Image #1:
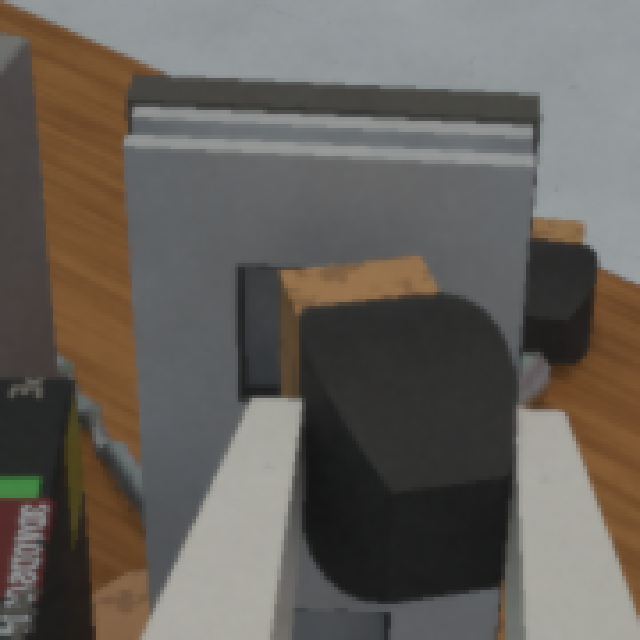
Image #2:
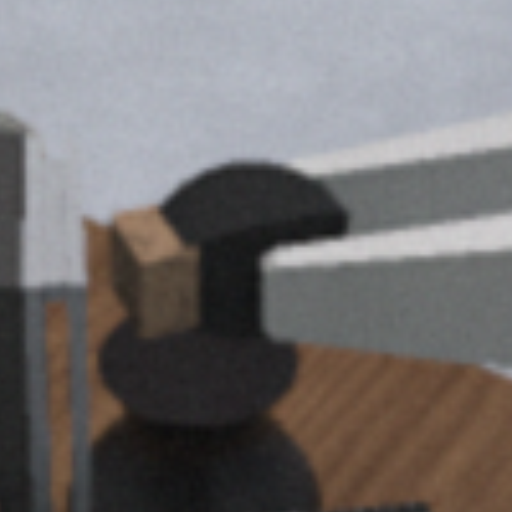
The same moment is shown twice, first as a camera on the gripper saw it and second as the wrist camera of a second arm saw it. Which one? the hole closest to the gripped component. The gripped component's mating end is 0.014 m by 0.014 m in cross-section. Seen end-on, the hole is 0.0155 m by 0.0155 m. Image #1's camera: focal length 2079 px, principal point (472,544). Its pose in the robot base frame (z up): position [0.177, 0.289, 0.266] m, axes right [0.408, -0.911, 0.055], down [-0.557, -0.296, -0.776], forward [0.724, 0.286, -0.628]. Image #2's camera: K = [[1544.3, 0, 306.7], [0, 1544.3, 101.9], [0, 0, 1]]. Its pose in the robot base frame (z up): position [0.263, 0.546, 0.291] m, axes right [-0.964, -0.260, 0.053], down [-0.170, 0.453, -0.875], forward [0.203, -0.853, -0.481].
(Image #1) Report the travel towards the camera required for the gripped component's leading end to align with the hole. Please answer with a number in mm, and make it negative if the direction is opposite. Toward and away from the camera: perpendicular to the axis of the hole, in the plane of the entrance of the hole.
-6.6
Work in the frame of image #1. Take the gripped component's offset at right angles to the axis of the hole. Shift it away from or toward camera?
Away
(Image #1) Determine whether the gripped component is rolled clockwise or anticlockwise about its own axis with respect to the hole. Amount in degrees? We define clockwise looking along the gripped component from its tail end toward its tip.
0°
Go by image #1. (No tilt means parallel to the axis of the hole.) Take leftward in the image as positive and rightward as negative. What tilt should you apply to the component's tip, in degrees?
-17°
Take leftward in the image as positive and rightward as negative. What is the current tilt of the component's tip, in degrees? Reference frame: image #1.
17°
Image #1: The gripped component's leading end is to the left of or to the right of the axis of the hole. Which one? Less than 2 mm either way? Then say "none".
Right
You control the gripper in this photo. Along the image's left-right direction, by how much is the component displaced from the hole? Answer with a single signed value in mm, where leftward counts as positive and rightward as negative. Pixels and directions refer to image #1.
-2.7 mm
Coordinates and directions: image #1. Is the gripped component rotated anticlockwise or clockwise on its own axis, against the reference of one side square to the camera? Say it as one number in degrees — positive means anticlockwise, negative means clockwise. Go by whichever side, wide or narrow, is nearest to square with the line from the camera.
-21
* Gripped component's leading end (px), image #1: (347,321)
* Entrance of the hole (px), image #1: (319,338)
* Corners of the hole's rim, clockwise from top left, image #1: (242,270), (397,277), (392,404), (244,397)
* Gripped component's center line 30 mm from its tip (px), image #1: (431,505)
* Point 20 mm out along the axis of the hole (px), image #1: (307,454)
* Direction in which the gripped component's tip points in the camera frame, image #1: [-0.29, -0.62, 0.73]
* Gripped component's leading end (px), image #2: (125,276)
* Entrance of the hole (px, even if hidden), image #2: (84,325)
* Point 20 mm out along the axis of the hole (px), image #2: (216,318)
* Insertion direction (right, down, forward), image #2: [-0.99, 0.03, -0.16]
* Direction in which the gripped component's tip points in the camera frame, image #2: [-0.90, 0.17, -0.41]
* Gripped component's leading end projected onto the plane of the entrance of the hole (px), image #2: (83,278)
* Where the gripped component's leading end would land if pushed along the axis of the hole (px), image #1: (350,287)
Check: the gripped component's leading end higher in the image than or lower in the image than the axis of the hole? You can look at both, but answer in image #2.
Higher
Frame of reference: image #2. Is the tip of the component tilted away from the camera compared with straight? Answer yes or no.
no
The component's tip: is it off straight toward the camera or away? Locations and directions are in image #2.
Toward, by 14°.
